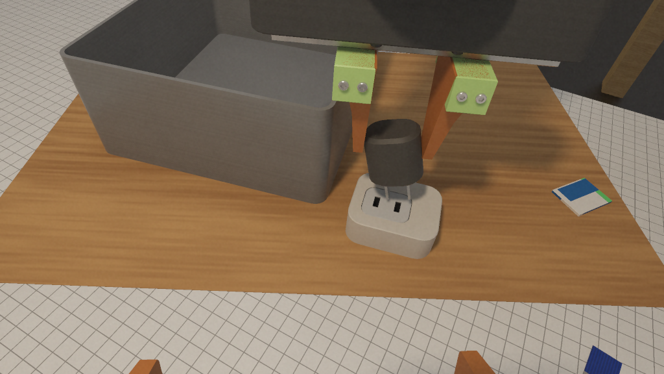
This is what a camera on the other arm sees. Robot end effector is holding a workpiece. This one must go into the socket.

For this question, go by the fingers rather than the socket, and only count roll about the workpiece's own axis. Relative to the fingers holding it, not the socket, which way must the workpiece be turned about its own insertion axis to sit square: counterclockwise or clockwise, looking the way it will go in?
Counterclockwise
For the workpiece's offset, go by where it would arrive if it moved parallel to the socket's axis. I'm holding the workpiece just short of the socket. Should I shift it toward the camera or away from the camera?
I should shift it toward the camera.
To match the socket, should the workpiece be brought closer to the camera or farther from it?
Closer
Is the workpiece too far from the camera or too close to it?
Too far from the camera, by 4 mm.
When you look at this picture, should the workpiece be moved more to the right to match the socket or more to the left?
left
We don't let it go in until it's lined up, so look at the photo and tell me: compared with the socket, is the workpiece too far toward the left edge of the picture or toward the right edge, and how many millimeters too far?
Toward the right edge, 6 mm
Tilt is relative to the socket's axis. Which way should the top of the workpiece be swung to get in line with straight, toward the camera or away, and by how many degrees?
Toward the camera, 7°
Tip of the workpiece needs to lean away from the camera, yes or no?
Yes
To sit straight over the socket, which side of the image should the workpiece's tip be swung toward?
Left
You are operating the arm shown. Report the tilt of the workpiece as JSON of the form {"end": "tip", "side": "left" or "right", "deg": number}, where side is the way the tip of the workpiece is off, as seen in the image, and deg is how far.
{"end": "tip", "side": "right", "deg": 17}
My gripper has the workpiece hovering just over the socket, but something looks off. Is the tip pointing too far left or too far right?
Too far right.
